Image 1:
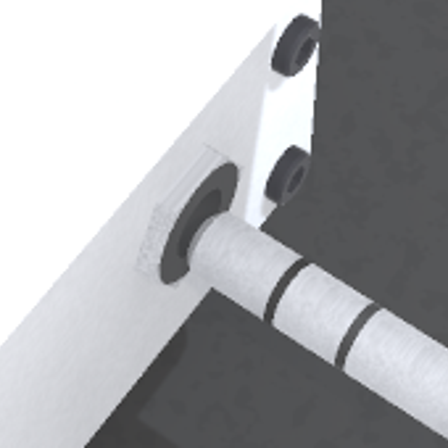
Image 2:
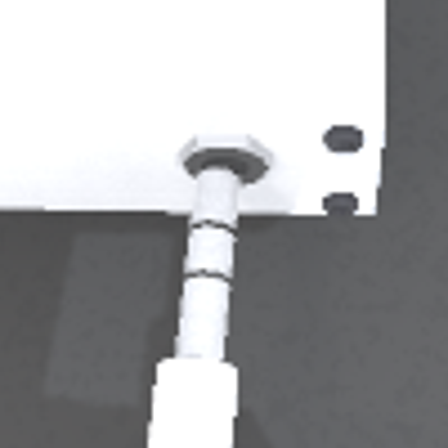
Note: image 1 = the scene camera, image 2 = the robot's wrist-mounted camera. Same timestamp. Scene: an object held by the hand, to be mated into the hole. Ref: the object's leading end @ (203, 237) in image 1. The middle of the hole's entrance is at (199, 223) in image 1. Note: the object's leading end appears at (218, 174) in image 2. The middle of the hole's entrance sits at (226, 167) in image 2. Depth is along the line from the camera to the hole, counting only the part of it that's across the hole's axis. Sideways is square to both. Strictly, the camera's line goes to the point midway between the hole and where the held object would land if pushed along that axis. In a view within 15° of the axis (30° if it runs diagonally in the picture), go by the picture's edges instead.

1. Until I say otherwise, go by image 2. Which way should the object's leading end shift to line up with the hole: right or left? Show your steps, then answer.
Tip at (218, 174), hole at (226, 167)
Gap along the axis ≈ 1.1 mm
Pushed straight in, it lands at (219, 167)
Its miss has a component of 7.1 px left
Scale that way ≈ 6.9 px/mm
Offset = 7.1 / 6.9 = 1.0 mm
So: right

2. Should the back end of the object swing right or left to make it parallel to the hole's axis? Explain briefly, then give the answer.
Tip at (218, 174)
30 mm back along its center line: (198, 371)
If it were straight, that would be at (207, 372)
The difference has a component of 9.5 px left
At about 7.44 px/mm, that's 9.5 / 7.44 = 1.3 mm
Its back end leans asin(1.3 / 30) = 2° that way, so its tip points right
So: right

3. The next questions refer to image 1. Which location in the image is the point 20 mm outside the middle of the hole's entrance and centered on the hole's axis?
(389, 335)

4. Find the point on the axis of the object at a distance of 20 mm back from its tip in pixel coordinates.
(389, 356)

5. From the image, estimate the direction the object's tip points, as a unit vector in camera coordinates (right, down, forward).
[-0.82, -0.45, 0.35]

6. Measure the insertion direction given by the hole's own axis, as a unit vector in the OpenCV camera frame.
[-0.84, -0.43, 0.32]

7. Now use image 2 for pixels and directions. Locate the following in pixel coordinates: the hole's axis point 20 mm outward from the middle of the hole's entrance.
(219, 295)

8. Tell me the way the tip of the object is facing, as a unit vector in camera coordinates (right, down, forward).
[0.06, -0.92, 0.39]

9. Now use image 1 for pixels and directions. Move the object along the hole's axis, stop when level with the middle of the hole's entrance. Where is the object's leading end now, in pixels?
(192, 231)
